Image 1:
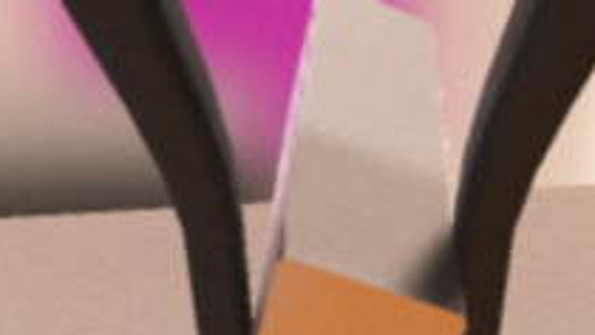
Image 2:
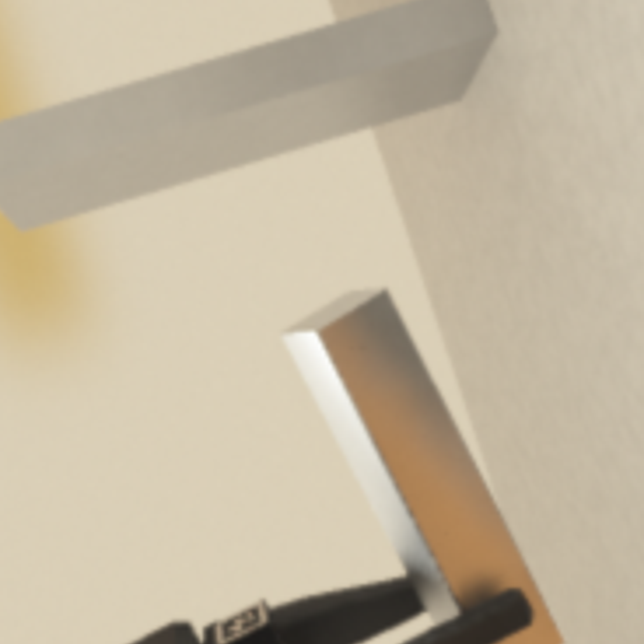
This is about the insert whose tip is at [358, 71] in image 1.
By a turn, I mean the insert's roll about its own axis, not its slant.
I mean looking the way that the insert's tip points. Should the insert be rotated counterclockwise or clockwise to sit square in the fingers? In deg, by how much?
Counterclockwise, 17.9°
